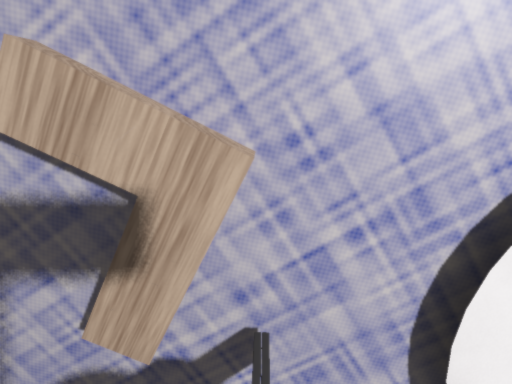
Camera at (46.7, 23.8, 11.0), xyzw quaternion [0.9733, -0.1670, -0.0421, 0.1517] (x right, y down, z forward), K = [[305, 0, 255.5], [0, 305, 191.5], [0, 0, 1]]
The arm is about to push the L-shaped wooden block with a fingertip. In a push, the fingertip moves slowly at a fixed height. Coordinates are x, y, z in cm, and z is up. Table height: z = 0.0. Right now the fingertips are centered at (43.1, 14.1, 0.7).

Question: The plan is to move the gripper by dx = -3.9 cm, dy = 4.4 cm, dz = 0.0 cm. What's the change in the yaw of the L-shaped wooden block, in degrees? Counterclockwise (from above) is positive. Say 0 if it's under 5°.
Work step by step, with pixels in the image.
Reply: The push goes from (261, 348) to (134, 289).
In the image, it goes mostly left.
The center of mass is at (139, 208).
The push's line passes below the center of mass.
Pushing left, below the center of mass, turns it clockwise.
Answer: -19
